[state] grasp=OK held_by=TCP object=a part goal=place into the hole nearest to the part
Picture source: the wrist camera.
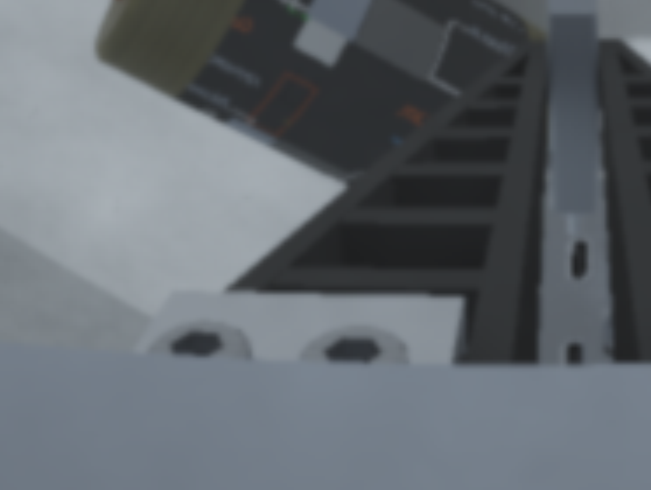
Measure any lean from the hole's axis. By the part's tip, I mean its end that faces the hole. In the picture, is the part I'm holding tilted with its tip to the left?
Yes

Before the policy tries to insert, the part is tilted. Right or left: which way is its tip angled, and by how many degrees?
Left, 3 degrees

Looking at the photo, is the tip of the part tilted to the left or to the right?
To the left.

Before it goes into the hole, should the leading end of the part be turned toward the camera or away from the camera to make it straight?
away

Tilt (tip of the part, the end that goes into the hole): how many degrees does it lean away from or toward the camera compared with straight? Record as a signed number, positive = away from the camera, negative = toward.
-4°
